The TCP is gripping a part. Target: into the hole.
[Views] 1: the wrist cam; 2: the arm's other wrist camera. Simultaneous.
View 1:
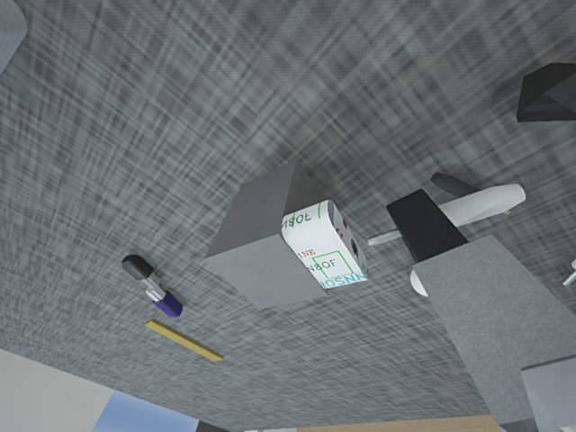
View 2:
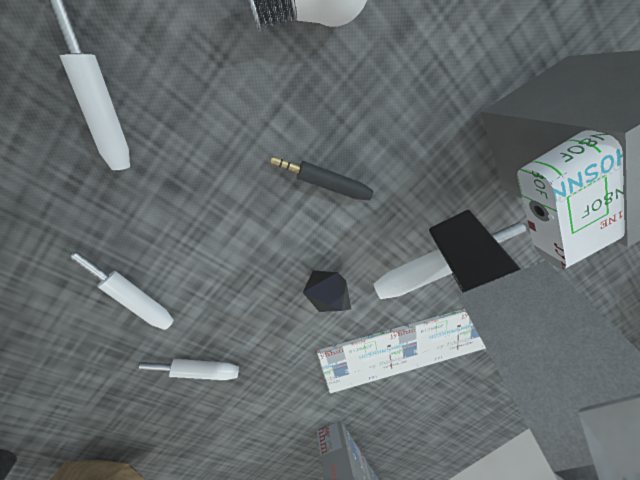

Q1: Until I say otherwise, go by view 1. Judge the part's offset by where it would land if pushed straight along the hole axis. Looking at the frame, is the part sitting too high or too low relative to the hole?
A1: Too high
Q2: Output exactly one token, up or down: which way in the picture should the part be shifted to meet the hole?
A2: down
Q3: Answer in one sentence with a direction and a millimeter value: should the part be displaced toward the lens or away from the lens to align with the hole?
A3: It should be displaced 1.7 mm away from the lens.
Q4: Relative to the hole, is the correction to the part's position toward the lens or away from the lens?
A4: Away from the lens
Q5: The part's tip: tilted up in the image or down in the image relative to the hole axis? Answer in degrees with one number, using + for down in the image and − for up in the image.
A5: 3.1
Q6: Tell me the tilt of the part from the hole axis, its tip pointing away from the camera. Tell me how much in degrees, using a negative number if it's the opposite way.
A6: -6.1
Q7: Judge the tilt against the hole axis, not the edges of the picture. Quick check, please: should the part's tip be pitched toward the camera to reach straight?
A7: No
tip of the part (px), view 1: (367, 242)
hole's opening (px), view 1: (354, 248)
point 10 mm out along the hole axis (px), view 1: (376, 242)
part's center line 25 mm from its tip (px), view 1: (426, 223)
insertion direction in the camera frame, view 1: [-0.84, 0.31, 0.44]
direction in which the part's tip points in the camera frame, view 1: [-0.87, 0.36, 0.33]
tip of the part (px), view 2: (523, 225)
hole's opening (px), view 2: (539, 210)
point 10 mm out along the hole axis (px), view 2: (513, 225)
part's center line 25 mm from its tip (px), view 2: (456, 255)
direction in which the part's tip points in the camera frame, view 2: [0.87, -0.45, -0.21]
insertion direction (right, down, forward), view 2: [0.84, -0.53, -0.13]
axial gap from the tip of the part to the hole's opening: 0.0068 m
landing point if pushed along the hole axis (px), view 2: (541, 215)
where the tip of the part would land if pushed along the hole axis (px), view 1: (353, 246)
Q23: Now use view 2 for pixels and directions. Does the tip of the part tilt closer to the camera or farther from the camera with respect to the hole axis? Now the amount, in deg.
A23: 3.1 degrees closer
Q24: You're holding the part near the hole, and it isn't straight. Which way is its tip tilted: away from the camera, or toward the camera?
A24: toward
